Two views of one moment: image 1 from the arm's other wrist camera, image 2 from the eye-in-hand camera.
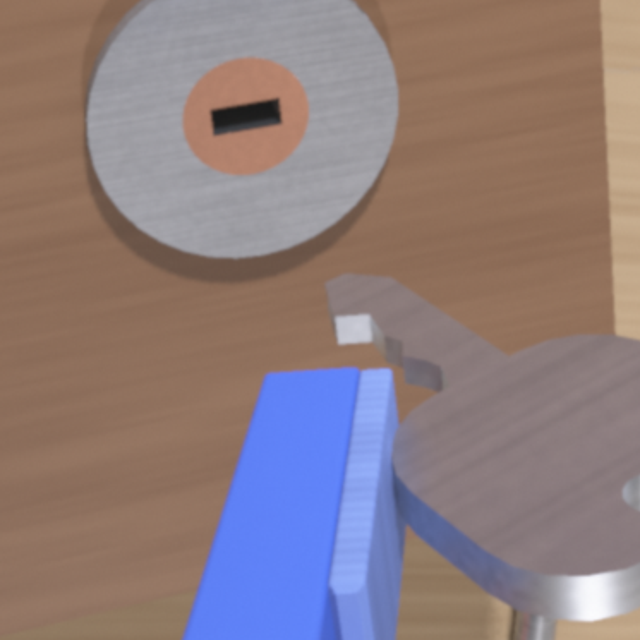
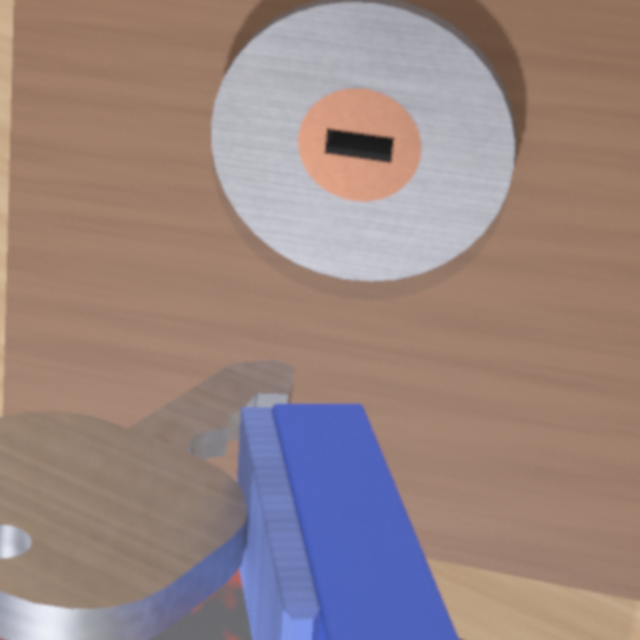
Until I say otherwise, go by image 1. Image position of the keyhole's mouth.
(246, 116)
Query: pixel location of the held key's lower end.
(336, 291)
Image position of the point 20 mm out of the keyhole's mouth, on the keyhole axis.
(285, 202)
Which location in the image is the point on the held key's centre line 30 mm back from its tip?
(589, 468)
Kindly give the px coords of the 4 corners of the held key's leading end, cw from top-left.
(324, 282), (345, 273), (348, 299), (328, 309)
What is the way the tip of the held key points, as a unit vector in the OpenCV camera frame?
[-0.63, -0.31, 0.71]
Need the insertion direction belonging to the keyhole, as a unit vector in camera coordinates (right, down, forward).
[-0.30, -0.35, 0.89]
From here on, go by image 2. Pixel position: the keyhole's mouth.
(359, 145)
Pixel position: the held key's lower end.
(283, 376)
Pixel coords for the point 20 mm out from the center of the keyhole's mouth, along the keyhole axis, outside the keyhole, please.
(328, 228)
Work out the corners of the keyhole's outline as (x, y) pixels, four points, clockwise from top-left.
(326, 127), (394, 137), (391, 163), (324, 153)
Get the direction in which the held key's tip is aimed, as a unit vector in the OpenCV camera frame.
[0.63, -0.24, 0.74]
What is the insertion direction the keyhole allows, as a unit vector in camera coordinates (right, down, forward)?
[0.30, -0.36, 0.88]
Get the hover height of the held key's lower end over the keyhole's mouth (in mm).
42.7 mm
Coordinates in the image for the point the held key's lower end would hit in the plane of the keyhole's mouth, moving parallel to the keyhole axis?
(356, 171)
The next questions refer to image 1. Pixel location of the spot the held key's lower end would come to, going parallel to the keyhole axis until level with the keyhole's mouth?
(243, 89)
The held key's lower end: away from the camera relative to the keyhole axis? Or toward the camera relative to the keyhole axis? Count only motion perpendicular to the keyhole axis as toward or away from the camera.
Toward
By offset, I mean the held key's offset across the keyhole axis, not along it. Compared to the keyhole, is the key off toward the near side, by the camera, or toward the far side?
Toward the near side, 2.8 mm.
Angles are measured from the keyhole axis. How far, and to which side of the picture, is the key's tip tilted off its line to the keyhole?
20° to the left
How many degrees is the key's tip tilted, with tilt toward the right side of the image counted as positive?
-20°
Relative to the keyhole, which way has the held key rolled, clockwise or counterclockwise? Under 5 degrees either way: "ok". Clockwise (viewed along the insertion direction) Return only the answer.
ok
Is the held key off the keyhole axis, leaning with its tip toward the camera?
Yes
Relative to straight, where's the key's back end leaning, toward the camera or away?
It's leaning away from the camera.
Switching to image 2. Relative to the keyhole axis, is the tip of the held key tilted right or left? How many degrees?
Right, 22 degrees
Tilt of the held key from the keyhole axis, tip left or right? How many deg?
Right, 22 degrees
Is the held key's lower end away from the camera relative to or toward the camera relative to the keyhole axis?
Away
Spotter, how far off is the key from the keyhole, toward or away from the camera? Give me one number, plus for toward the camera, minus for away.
-2.8 mm
